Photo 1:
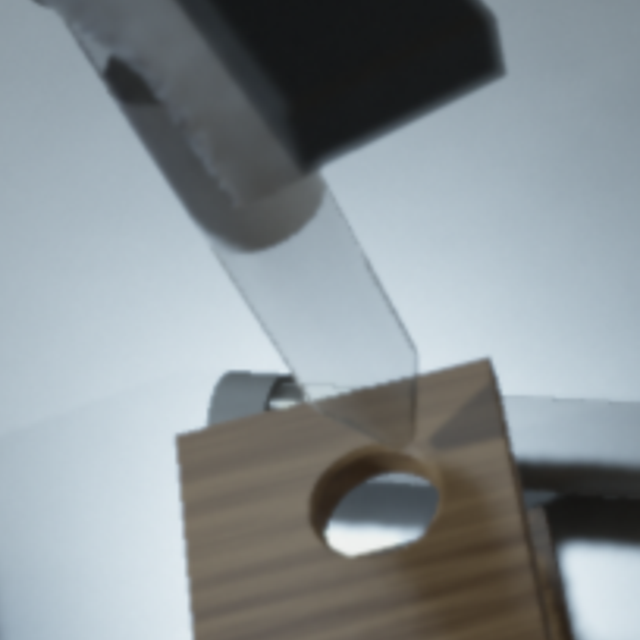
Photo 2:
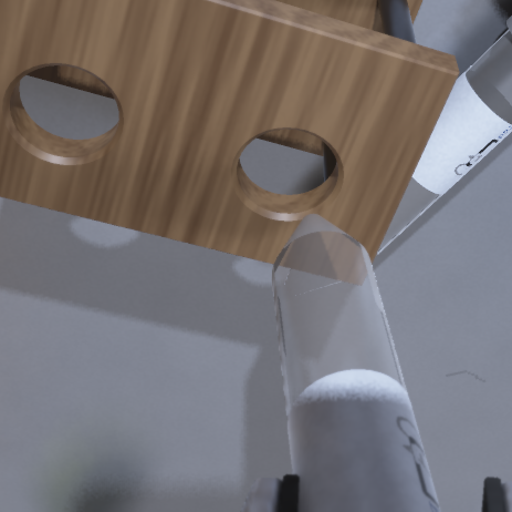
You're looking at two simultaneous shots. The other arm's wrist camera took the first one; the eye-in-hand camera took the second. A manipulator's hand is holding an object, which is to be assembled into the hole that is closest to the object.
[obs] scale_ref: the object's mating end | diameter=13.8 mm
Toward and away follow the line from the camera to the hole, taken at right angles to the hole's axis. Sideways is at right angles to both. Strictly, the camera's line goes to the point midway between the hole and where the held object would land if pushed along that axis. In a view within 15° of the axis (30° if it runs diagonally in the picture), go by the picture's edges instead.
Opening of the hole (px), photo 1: [376, 499]
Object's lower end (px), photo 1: [401, 438]
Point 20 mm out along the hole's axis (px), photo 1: [327, 400]
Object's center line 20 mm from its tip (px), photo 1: [336, 328]
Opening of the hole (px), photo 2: [287, 175]
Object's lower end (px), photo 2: [312, 223]
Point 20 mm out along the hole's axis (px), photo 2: [283, 263]
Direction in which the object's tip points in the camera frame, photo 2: [-0.16, -0.42, 0.89]
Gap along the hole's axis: 3 mm
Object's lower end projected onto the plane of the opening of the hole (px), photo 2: [312, 209]
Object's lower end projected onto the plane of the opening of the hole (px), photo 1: [408, 454]
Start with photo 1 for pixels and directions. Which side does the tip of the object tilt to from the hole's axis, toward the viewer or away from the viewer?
Toward
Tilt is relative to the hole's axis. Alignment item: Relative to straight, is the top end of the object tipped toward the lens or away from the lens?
The top end is tipped 5.8° away from the lens.
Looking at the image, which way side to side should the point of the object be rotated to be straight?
Left
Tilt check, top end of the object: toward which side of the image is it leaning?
Left
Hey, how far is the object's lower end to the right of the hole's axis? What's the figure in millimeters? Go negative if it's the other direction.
6
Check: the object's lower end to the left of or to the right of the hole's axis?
Right
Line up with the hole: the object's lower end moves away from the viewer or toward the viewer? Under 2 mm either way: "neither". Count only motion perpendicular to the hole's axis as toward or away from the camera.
Toward
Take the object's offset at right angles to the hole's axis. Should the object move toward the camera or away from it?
toward
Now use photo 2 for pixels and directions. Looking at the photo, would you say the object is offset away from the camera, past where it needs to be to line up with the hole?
Yes
